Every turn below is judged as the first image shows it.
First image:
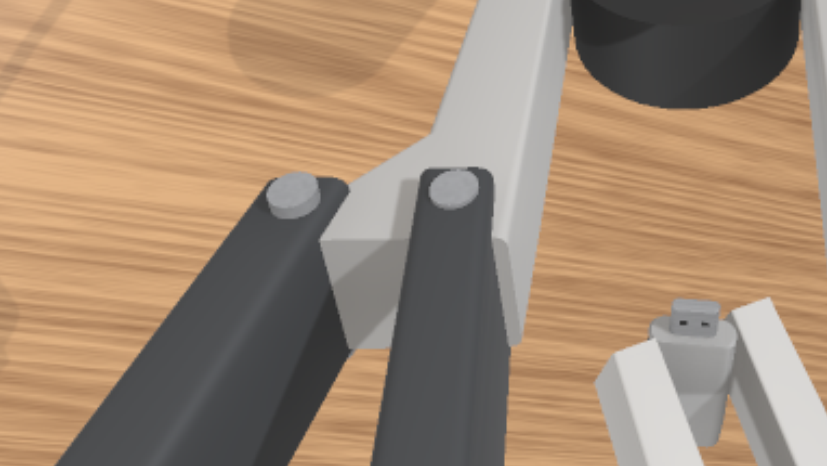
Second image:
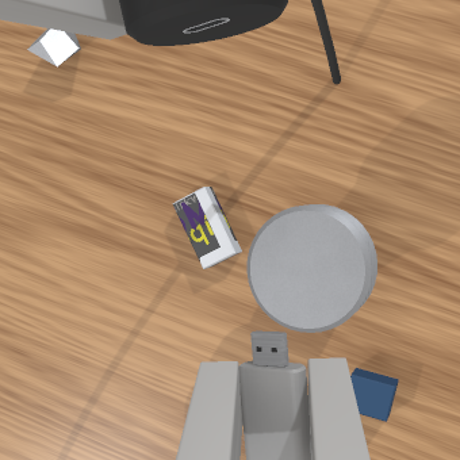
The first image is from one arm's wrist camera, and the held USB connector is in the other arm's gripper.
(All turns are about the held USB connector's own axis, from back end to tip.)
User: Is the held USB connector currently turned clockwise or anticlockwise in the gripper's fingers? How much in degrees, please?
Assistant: Clockwise, 29°
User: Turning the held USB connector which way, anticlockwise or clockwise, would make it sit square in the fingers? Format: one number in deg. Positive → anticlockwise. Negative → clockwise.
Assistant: 29
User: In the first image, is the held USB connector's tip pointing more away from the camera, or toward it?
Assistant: Toward
